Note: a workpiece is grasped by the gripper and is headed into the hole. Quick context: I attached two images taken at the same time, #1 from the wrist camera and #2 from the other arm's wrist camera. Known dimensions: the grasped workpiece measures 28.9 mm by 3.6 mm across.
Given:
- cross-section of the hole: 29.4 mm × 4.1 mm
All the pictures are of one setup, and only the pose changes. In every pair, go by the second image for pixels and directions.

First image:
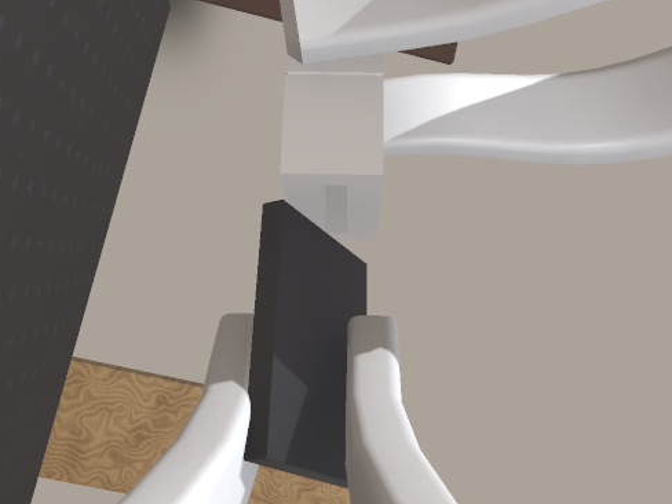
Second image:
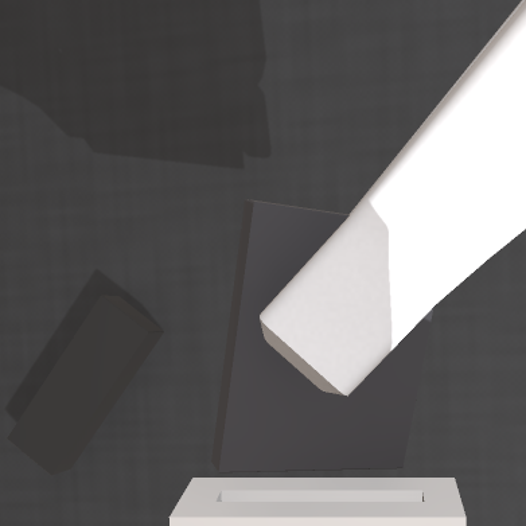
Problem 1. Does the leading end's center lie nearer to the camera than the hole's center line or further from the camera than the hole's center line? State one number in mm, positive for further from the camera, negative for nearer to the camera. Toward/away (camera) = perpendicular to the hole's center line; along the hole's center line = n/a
3

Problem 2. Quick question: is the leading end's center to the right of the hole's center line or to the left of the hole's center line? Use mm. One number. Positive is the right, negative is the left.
-1

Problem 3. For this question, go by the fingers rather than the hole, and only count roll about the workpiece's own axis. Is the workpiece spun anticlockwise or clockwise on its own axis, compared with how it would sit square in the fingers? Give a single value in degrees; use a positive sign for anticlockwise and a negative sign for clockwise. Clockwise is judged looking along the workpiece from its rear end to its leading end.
27

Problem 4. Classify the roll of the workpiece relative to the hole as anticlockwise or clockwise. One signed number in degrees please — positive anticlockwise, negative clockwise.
27
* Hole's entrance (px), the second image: (320, 496)
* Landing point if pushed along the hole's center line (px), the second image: (311, 489)

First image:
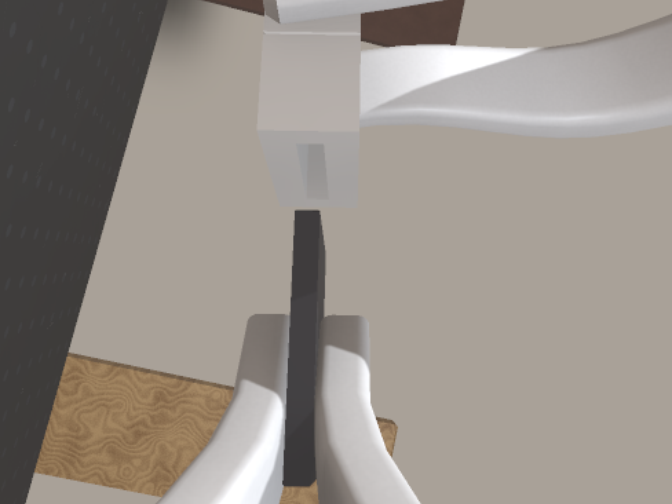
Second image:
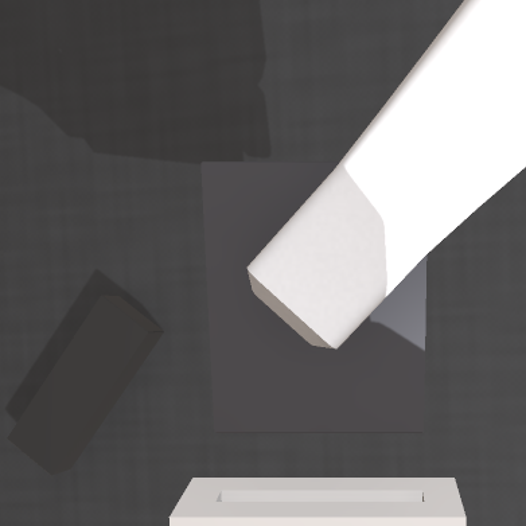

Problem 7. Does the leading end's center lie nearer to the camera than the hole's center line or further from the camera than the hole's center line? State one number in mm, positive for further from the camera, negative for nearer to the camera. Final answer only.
0

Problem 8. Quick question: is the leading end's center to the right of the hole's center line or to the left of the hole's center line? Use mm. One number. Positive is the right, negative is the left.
0

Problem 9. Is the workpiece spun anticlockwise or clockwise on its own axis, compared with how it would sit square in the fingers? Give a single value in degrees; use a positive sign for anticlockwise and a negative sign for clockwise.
0

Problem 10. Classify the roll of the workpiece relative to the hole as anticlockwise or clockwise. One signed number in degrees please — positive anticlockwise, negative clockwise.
0
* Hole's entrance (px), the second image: (320, 496)
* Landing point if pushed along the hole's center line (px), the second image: (320, 496)

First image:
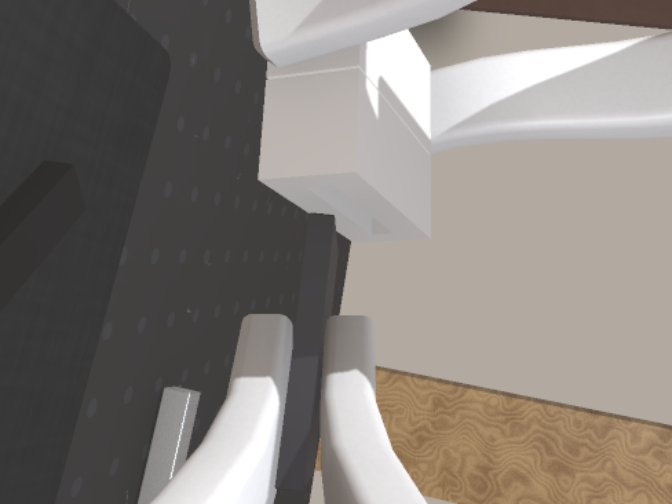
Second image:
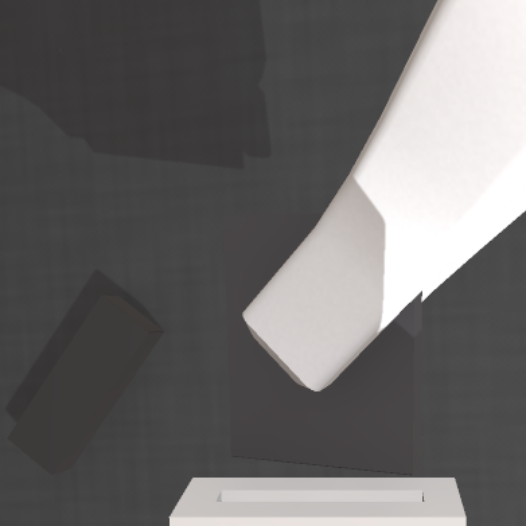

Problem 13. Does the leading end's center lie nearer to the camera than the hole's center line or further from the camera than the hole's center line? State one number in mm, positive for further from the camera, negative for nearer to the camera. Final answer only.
5

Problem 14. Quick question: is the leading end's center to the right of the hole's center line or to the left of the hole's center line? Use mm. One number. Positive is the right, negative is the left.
0

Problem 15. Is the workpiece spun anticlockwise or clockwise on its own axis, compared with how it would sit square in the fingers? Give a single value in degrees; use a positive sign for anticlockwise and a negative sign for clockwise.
0

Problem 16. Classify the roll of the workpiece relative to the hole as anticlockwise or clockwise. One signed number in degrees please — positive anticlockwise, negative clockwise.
-20
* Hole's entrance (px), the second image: (320, 496)
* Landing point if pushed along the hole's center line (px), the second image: (323, 483)

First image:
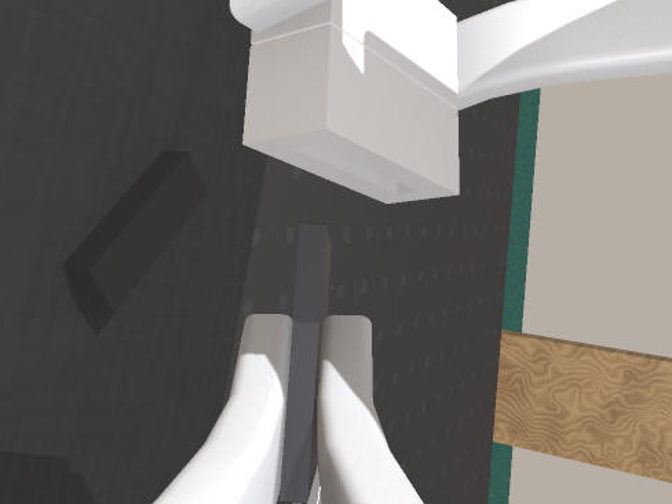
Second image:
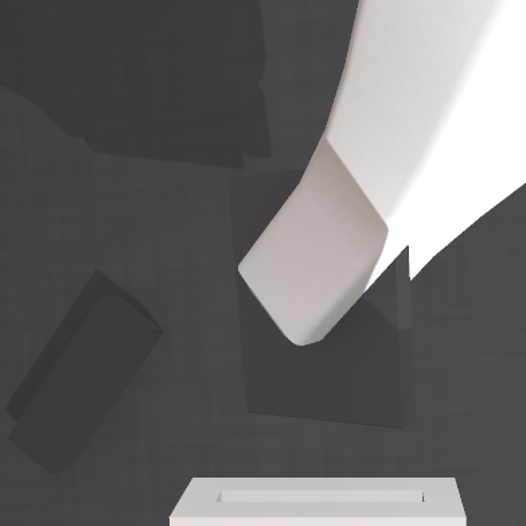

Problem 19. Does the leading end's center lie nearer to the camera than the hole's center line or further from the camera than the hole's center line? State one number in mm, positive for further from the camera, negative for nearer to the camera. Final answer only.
7

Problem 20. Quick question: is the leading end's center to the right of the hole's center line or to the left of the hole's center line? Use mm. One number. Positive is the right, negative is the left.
1

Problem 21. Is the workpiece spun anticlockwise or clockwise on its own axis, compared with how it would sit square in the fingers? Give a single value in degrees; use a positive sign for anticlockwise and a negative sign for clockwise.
0

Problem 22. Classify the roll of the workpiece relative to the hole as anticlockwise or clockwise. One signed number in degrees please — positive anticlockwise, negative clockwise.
-34
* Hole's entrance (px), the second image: (320, 496)
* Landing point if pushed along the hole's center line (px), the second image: (327, 476)

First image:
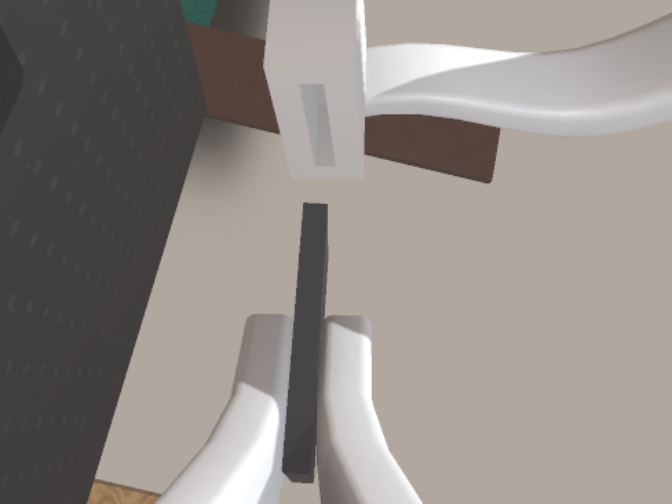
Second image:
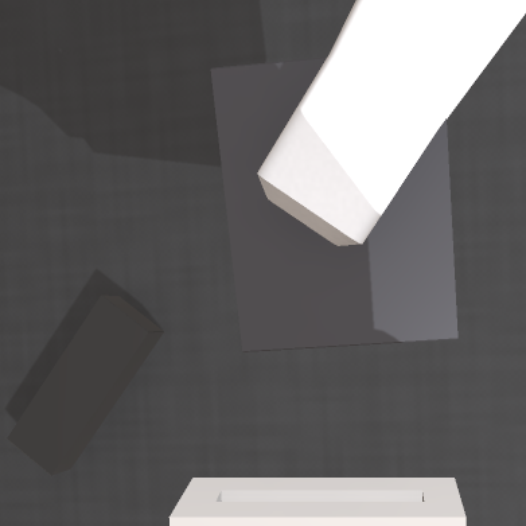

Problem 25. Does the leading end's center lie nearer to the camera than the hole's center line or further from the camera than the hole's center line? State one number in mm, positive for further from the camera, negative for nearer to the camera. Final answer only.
-1

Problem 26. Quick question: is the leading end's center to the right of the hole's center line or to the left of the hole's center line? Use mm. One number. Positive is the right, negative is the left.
4

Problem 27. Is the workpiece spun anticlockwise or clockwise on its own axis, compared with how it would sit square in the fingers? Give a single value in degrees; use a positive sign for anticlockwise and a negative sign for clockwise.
-1

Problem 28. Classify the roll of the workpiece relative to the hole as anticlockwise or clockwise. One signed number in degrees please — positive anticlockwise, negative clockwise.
-5
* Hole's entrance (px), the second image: (320, 496)
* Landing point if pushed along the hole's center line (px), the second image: (351, 499)

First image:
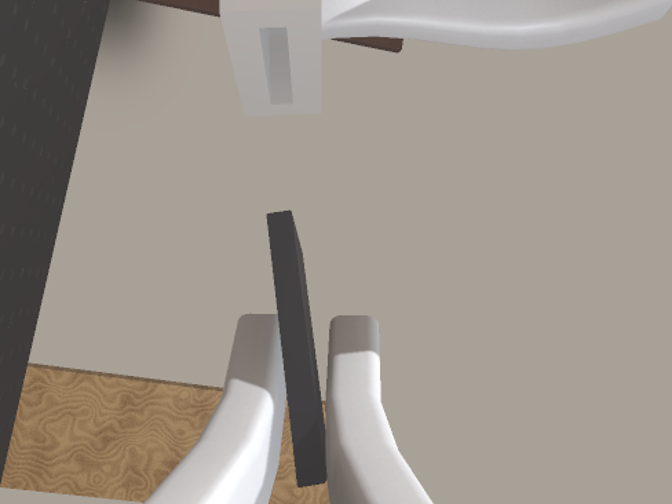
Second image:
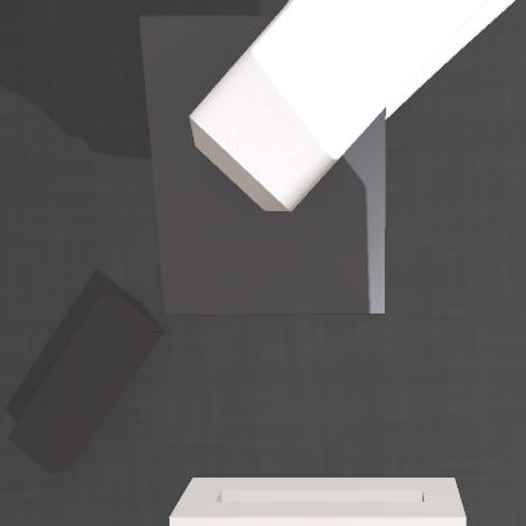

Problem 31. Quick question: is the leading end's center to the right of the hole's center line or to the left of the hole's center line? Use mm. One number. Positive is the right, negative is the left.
-6

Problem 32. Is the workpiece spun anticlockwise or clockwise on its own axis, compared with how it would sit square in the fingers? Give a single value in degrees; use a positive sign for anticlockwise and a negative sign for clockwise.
0

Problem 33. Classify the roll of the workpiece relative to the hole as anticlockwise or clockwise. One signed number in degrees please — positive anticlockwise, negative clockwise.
2
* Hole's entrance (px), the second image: (320, 496)
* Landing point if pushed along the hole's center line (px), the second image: (282, 497)
